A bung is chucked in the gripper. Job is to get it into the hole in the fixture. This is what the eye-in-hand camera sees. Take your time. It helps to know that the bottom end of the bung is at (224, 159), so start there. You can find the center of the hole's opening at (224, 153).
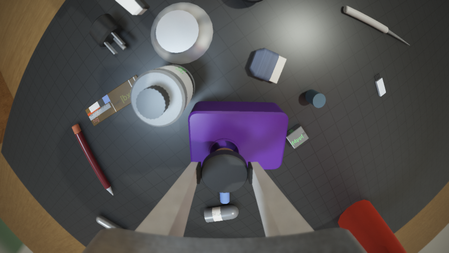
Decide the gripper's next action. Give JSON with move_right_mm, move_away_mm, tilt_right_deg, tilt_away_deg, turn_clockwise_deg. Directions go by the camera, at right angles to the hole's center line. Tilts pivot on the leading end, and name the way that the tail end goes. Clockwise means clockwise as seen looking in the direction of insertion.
{"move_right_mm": -0.2, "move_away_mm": -0.1, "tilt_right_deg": 0, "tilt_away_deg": 0, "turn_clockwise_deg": 0}

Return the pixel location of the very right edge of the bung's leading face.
(237, 159)

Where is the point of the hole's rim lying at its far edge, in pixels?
(224, 165)

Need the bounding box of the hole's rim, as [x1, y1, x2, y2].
[209, 140, 238, 165]

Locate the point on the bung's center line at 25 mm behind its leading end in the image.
(224, 175)

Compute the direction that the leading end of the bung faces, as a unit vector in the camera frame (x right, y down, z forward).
[0.00, -0.37, 0.93]

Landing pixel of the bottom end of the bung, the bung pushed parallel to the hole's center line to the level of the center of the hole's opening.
(224, 153)

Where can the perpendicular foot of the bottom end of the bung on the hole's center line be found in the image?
(224, 158)

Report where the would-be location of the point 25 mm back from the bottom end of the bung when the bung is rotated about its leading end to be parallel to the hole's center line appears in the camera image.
(224, 175)
